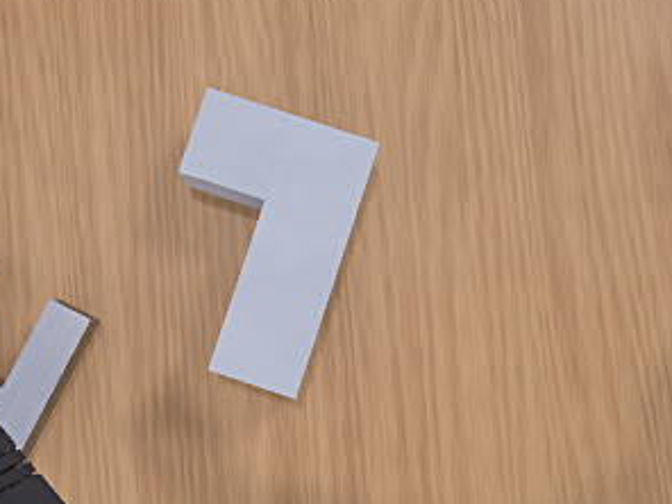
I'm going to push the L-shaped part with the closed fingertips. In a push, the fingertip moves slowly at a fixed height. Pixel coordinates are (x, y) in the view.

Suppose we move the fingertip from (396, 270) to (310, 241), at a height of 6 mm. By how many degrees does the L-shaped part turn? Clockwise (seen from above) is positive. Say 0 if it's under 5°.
0
